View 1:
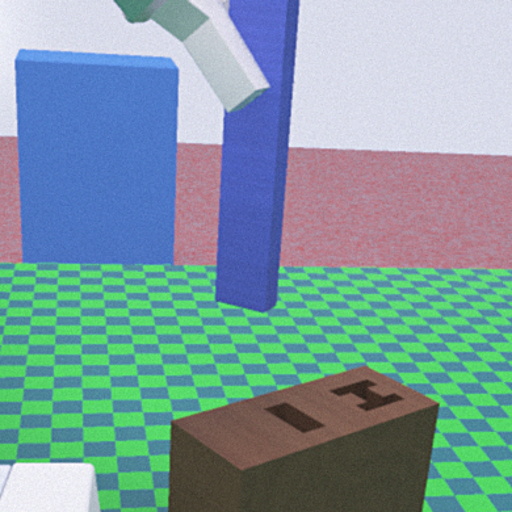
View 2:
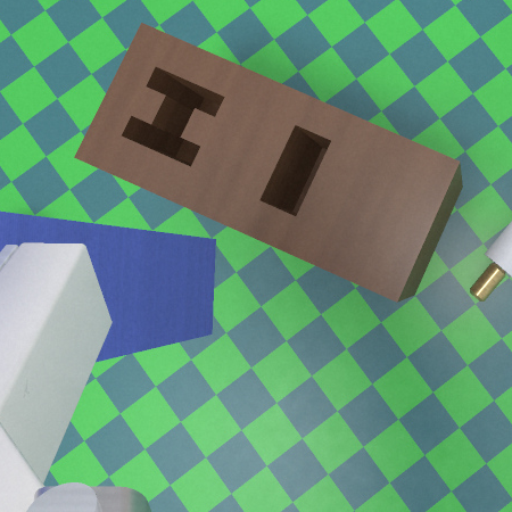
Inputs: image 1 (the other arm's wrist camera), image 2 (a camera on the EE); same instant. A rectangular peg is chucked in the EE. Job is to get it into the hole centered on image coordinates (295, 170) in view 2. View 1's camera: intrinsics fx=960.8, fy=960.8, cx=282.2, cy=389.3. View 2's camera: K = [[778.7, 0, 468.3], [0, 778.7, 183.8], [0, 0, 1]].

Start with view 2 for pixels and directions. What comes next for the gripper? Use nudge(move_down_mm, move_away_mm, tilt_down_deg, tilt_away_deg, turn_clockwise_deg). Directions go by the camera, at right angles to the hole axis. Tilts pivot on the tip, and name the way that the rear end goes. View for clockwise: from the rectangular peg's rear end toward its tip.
nudge(-27.5, -6.7, 0, 0, 24)
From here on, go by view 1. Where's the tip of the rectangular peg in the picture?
[245, 304]
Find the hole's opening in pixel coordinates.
[294, 417]
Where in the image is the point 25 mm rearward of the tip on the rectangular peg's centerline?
[250, 226]
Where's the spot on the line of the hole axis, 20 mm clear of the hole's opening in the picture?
[299, 356]
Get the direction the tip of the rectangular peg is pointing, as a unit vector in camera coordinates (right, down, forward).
[-0.08, 0.90, 0.42]
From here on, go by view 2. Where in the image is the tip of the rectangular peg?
[194, 286]
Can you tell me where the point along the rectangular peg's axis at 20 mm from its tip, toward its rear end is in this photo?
[150, 288]
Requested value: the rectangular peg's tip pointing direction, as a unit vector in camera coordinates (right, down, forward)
[0.00, 0.11, 0.99]
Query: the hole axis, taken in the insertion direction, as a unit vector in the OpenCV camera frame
[0.00, 0.11, 0.99]
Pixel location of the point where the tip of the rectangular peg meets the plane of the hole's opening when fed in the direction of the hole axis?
[237, 284]
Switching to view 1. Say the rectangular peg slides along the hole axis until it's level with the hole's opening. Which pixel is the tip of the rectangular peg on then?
[240, 382]
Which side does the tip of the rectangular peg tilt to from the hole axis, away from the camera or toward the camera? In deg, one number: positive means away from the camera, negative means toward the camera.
0
